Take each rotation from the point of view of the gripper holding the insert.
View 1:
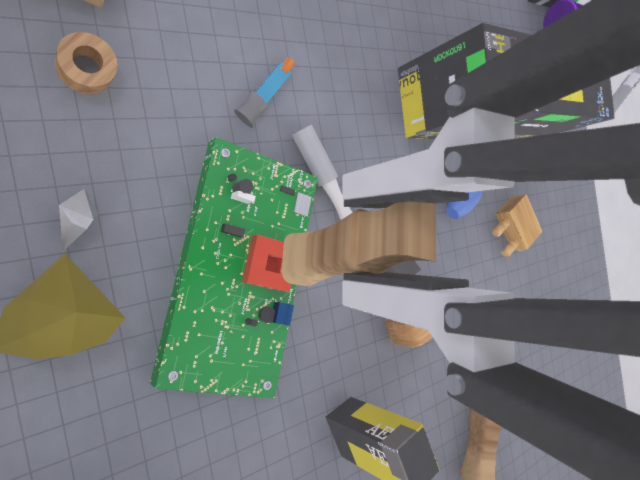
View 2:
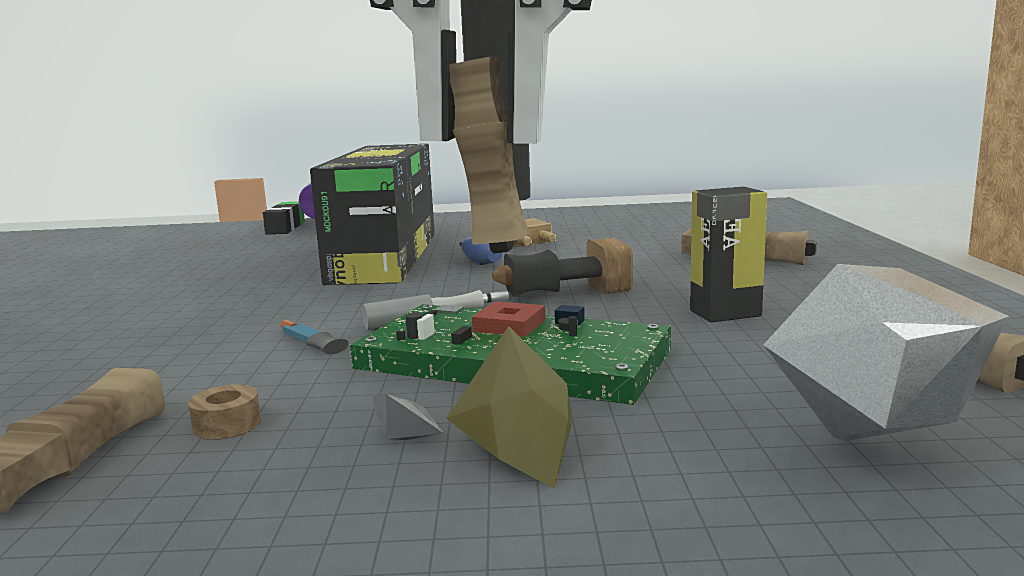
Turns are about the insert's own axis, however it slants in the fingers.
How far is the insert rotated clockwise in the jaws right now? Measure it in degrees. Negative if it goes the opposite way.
11
